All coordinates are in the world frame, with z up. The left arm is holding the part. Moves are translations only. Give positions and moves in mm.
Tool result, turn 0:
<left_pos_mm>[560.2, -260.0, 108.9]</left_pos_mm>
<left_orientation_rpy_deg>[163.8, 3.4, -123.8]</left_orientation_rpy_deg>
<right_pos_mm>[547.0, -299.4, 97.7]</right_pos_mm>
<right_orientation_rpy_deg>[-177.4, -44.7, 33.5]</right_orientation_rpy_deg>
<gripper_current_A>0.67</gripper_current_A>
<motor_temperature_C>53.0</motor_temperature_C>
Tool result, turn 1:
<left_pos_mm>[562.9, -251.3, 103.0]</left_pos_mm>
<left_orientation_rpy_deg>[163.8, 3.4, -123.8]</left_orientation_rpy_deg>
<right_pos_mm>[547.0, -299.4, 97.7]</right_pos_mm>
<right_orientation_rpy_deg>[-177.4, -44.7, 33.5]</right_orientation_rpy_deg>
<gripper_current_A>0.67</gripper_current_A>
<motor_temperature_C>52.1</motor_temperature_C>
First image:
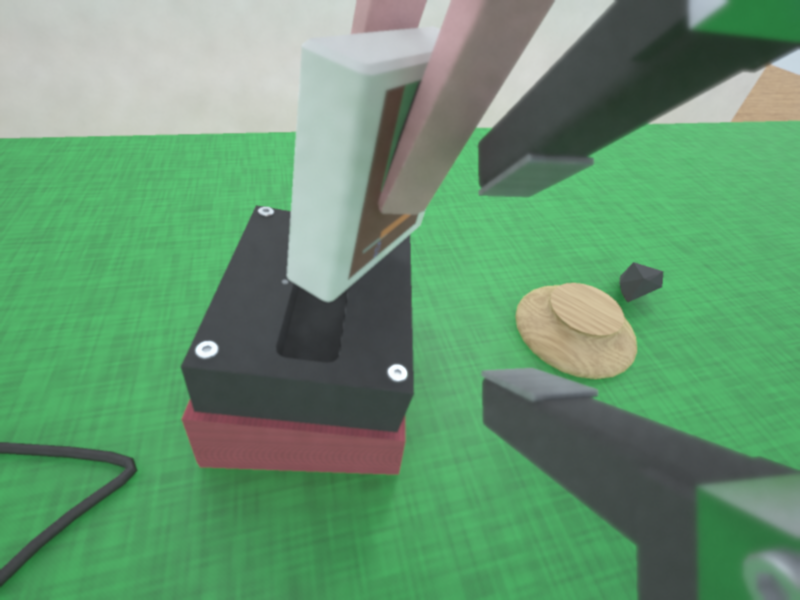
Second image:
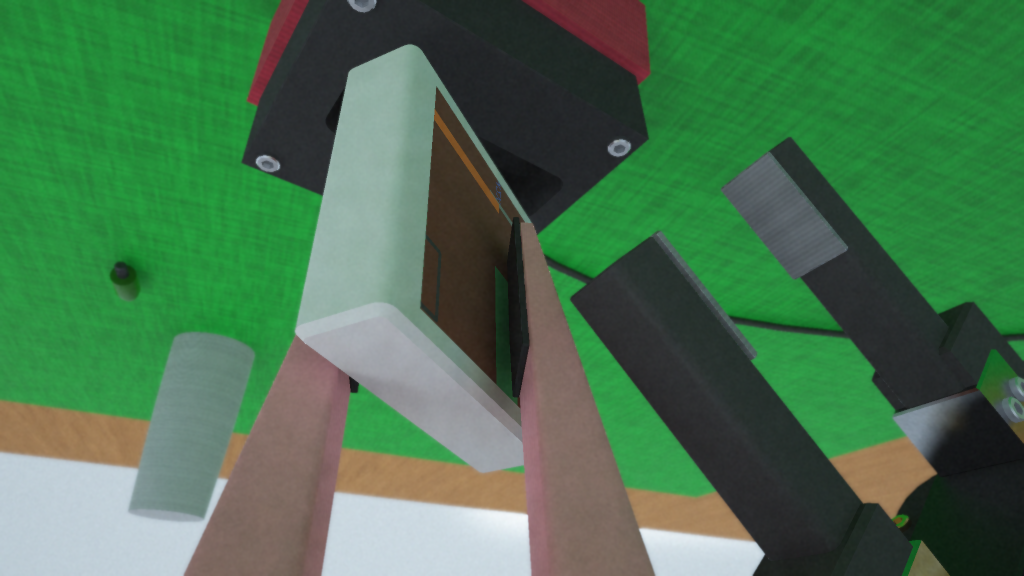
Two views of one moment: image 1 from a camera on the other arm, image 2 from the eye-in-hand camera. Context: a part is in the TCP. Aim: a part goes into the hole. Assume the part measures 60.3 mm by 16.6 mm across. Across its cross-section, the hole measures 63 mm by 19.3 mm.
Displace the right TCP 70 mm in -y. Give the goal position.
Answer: [547.0, -369.4, 97.7]
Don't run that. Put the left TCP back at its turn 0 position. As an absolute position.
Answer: [560.2, -260.0, 108.9]
